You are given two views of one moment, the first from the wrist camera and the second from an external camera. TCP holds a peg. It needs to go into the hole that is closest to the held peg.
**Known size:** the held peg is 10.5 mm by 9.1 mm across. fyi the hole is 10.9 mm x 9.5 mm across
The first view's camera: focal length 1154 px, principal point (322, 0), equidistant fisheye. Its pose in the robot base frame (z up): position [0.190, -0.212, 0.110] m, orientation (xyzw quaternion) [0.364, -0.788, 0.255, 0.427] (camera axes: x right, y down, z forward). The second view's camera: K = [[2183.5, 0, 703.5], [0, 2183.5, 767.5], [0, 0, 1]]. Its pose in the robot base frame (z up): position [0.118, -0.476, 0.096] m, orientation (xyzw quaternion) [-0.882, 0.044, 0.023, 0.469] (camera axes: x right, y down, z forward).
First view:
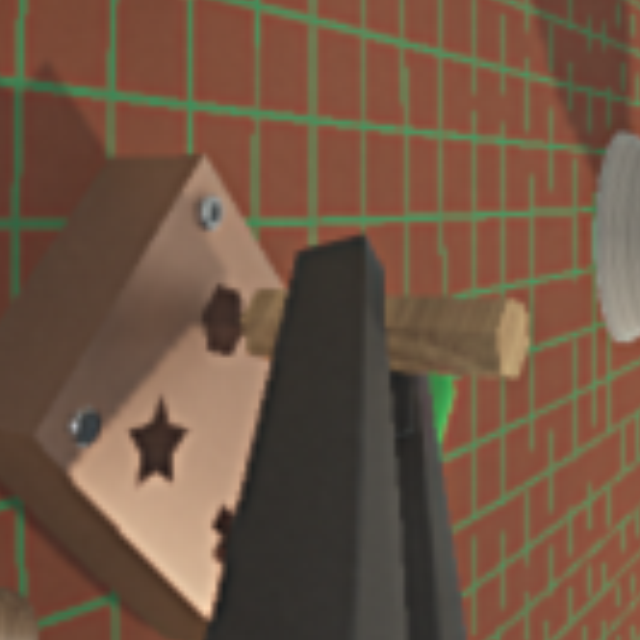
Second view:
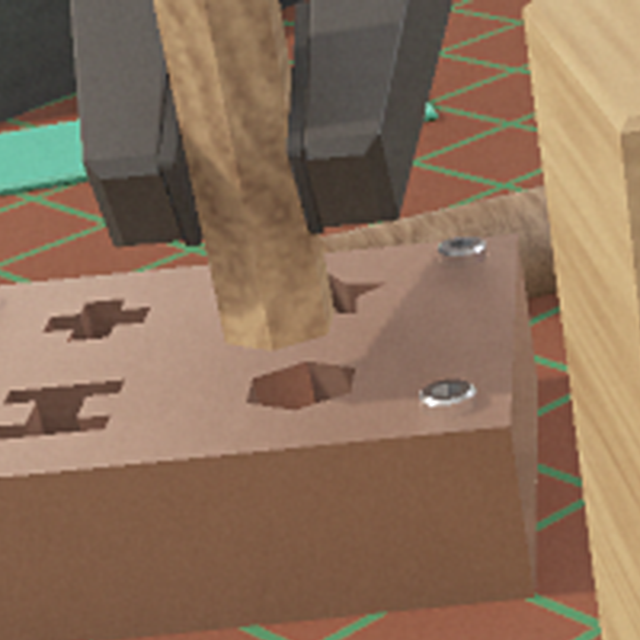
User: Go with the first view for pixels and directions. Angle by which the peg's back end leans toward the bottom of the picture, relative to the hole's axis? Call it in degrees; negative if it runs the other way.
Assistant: 0
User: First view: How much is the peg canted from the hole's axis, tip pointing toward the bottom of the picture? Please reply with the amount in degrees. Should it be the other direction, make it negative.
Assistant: 0
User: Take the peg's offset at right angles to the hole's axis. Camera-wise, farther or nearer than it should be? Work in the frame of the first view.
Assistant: Farther
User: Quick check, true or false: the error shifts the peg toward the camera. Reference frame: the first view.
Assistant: False
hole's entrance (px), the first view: (224, 320)
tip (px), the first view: (262, 324)
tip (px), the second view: (280, 327)
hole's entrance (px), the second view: (301, 385)
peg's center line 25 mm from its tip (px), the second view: (225, 43)
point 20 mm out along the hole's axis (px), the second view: (257, 169)
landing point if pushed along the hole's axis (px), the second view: (292, 387)
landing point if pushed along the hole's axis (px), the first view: (228, 322)
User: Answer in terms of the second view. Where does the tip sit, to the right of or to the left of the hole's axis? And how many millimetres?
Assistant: left, 1 mm
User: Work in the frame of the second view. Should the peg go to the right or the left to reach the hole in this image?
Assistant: The right
